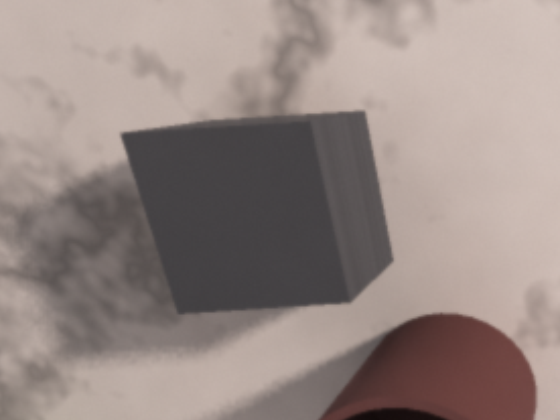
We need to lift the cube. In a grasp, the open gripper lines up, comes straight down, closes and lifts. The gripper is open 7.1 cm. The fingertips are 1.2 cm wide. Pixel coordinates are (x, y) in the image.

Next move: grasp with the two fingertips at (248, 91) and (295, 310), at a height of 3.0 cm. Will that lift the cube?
Yes
